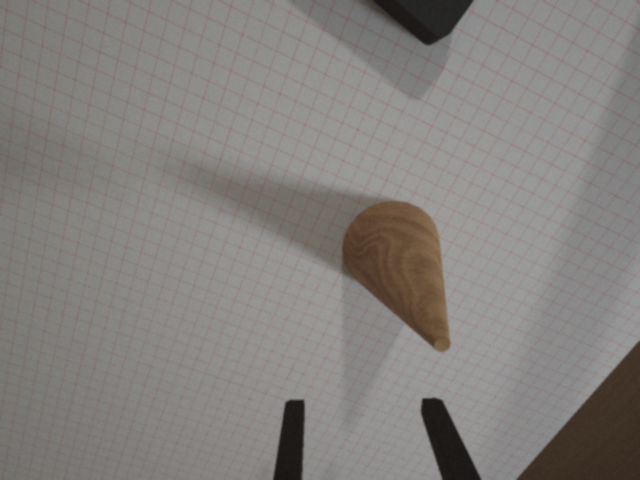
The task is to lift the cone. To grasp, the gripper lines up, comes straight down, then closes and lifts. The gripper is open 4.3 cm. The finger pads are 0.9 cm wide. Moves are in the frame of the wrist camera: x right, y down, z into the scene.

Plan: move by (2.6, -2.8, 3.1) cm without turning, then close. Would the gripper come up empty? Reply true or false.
false

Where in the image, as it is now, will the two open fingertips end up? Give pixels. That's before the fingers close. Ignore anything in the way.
(364, 312) and (458, 311)

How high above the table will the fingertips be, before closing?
8.1 cm
